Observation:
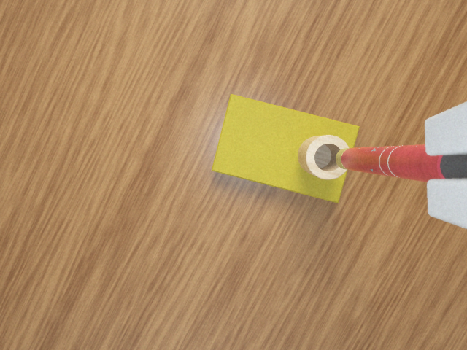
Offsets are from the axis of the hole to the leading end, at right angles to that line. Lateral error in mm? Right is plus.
6.7 mm
